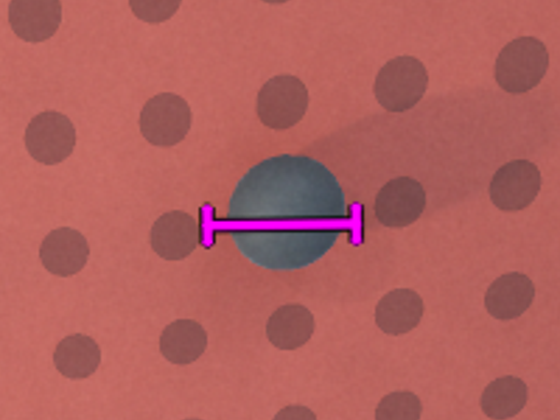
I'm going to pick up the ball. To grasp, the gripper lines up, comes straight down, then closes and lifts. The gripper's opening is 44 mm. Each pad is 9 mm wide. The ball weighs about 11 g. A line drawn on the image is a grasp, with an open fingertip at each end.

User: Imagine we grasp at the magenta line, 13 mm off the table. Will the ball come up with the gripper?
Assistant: Yes
